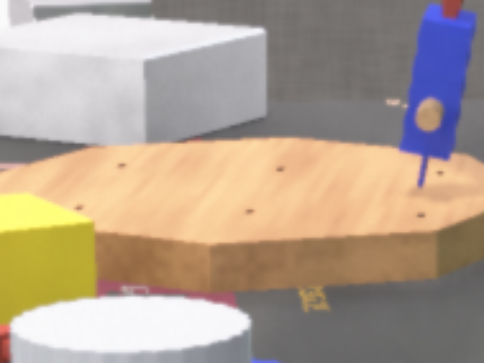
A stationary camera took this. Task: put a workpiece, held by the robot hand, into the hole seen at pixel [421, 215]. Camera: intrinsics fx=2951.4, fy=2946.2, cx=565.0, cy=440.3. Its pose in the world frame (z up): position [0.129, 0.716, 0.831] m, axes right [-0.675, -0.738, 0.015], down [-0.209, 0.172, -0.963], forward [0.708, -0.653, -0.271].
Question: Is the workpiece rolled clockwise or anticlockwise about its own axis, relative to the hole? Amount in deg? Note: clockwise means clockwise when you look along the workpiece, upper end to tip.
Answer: Can't tell exactly from this view: probably between 40° clockwise and 15° anticlockwise. A closer look or another angle would help.
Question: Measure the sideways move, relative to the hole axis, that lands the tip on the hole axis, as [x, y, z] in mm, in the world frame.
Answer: [-16.4, 13.6, 0.0]
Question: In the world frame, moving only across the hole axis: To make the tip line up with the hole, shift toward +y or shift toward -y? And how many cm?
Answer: +y, 1.36 cm
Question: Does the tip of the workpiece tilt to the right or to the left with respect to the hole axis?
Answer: left
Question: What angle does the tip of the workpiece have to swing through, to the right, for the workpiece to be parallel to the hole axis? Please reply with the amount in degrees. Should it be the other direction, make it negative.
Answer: 9
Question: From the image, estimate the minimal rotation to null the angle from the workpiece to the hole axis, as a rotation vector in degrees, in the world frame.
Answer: [-1, 14, 0]
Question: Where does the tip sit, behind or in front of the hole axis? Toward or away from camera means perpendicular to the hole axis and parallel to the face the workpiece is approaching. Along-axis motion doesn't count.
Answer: behind
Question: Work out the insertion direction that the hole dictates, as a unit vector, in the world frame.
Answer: [0.00, 0.00, -1.00]
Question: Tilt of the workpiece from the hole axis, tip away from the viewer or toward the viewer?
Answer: away
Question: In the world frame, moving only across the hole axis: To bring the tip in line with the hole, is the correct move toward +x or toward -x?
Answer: -x
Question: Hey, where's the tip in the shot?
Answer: (420, 184)
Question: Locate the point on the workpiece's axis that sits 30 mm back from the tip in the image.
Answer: (446, 36)
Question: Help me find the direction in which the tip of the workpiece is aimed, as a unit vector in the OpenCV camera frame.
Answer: [-0.18, 0.89, 0.42]
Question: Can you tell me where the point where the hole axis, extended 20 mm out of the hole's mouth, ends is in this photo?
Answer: (421, 108)
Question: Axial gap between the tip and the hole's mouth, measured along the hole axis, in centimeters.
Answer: 0.18 cm
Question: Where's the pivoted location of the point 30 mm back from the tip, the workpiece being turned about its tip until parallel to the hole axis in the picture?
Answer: (420, 28)
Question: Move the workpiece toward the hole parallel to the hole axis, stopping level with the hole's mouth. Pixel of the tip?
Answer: (420, 193)
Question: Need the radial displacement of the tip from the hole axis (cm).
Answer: 2.13 cm
